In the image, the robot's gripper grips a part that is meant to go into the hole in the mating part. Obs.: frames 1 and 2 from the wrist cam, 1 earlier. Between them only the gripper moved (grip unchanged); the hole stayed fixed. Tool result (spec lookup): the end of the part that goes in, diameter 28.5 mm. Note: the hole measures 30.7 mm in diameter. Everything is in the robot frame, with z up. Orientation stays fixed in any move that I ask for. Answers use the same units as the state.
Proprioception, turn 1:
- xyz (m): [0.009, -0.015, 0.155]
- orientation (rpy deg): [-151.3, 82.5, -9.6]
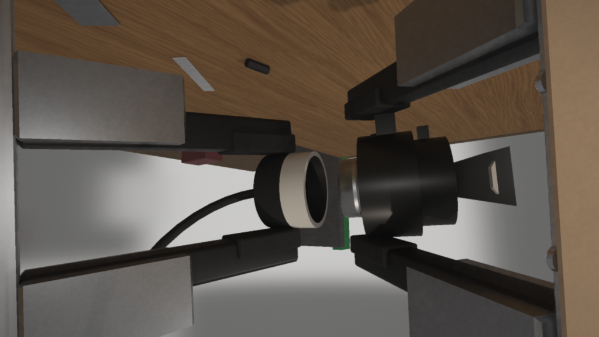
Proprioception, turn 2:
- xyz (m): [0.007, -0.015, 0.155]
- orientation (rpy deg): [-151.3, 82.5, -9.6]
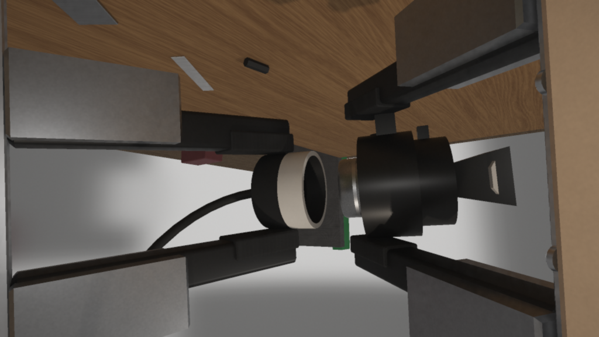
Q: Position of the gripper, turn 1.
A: [0.009, -0.015, 0.155]
